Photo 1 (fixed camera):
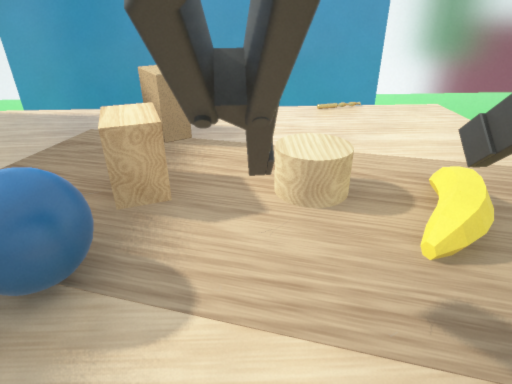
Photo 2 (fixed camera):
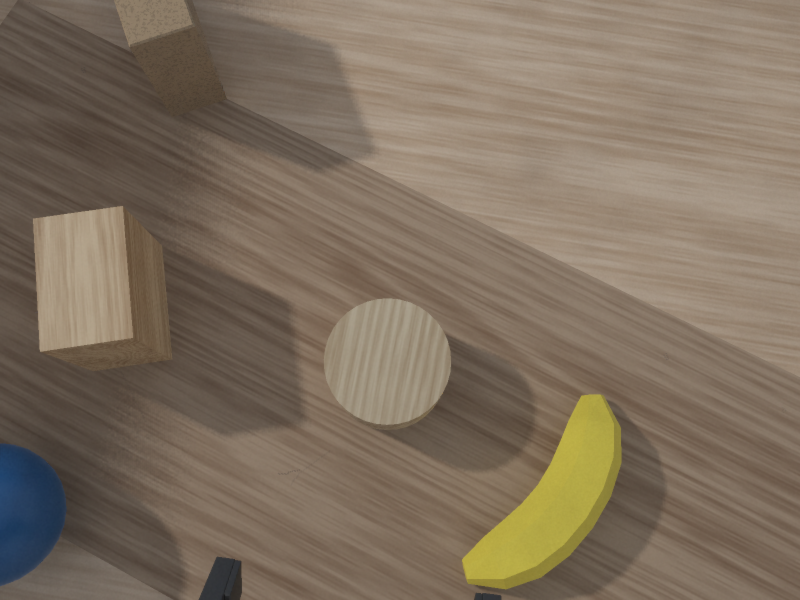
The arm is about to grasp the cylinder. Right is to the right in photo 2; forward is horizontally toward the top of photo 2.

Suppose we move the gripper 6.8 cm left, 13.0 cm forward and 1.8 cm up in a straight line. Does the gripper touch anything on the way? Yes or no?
No
